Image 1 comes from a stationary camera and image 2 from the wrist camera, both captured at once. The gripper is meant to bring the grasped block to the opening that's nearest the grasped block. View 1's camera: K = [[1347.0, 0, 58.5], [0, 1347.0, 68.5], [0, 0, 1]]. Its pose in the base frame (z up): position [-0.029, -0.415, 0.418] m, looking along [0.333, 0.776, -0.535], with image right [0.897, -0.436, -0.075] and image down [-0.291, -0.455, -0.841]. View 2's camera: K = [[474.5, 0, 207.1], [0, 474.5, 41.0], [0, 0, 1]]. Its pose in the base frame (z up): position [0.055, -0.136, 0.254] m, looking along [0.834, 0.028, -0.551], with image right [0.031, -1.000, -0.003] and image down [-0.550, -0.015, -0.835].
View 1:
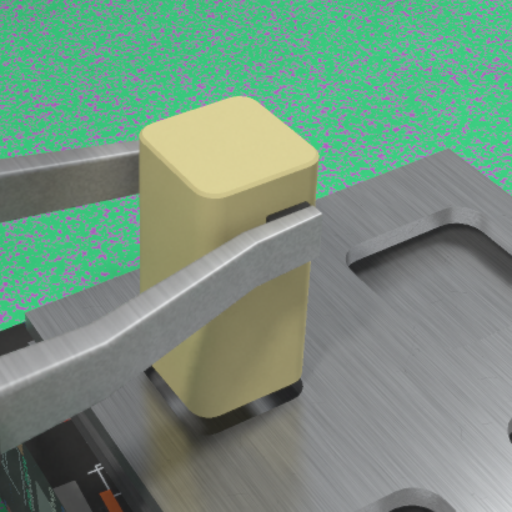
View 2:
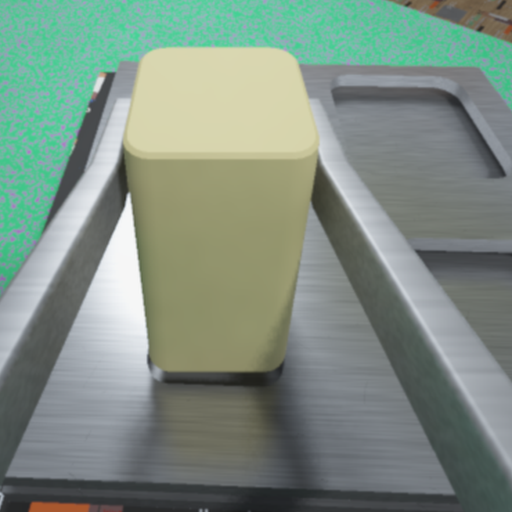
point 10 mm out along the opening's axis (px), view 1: [219, 351]
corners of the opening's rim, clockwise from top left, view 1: [131, 356], [240, 311], [312, 391], [197, 442]
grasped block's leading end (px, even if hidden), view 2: [216, 302]
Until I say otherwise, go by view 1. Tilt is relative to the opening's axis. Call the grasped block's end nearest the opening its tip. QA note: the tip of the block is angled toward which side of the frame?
Left
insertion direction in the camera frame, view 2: [0.00, 0.83, 0.55]
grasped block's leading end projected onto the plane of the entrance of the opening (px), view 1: [220, 373]
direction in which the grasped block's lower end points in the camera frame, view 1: [0.04, 0.85, 0.52]
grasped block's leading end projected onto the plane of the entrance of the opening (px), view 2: [216, 311]
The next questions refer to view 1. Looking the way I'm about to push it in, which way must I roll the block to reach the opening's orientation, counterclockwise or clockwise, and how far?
Clockwise, 2°.
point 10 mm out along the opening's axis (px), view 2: [216, 296]
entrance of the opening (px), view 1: [220, 373]
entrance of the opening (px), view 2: [216, 311]
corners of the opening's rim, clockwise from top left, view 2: [159, 251], [274, 254], [286, 387], [143, 382]
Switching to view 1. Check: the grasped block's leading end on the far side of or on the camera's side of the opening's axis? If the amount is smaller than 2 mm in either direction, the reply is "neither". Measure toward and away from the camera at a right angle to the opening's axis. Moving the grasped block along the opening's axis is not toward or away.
neither
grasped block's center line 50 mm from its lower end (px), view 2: [217, 200]
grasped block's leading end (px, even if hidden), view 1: [219, 360]
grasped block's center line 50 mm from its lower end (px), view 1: [224, 242]
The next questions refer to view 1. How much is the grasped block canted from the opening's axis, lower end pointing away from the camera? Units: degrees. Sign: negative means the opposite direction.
-1
